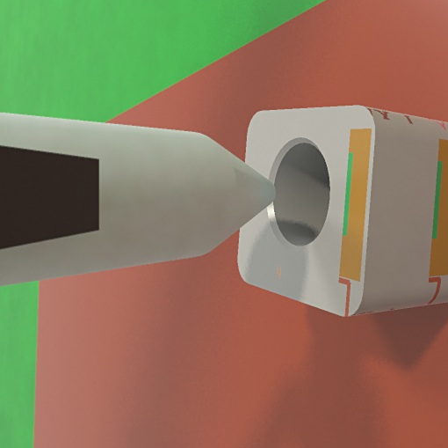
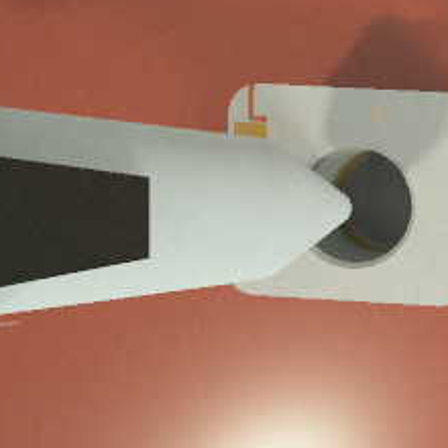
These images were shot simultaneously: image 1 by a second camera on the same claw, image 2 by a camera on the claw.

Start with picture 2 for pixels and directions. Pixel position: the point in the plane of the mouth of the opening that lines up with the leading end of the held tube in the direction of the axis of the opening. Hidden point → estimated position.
(352, 205)

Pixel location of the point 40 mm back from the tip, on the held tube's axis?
(160, 209)

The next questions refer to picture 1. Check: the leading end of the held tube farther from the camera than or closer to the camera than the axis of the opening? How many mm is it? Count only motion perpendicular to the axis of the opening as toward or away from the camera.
0 mm

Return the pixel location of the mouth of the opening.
(296, 194)

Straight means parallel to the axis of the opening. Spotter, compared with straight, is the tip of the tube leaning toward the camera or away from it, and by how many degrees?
Away from the camera, 20°

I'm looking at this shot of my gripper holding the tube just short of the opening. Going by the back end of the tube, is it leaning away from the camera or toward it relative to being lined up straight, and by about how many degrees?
Toward the camera, 20°

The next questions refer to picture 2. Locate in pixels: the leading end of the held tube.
(338, 207)

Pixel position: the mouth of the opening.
(352, 205)

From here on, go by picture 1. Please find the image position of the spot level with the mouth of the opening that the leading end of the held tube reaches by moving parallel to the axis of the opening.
(296, 194)

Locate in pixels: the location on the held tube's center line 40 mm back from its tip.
(108, 196)

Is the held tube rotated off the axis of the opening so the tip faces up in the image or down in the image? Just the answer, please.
Up

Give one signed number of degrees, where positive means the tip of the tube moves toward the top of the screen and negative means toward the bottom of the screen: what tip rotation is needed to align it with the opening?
-3

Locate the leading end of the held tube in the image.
(264, 192)

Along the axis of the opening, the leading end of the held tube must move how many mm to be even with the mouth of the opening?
9 mm

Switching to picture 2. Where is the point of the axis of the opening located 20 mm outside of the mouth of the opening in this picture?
(317, 211)

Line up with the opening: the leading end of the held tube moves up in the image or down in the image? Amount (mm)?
0 mm
